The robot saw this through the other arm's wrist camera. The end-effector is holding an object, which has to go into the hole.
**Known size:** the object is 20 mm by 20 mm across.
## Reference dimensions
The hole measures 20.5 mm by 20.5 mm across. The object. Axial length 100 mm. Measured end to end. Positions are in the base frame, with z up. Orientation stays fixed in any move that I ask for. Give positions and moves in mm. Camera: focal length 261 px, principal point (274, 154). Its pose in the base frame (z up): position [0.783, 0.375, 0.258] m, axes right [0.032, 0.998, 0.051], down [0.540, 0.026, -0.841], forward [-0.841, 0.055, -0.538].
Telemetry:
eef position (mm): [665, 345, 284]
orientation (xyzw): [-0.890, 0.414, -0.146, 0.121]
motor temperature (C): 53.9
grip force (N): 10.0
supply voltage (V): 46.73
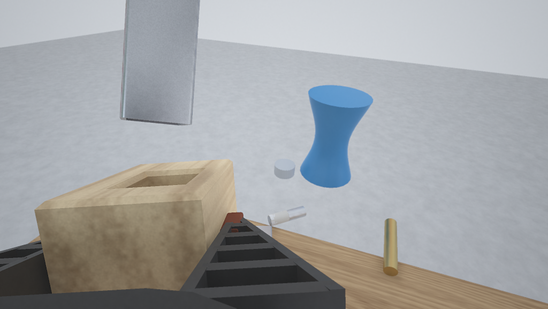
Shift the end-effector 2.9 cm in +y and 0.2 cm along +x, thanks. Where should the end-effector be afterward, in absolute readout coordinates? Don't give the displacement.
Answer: [667, 374, 284]
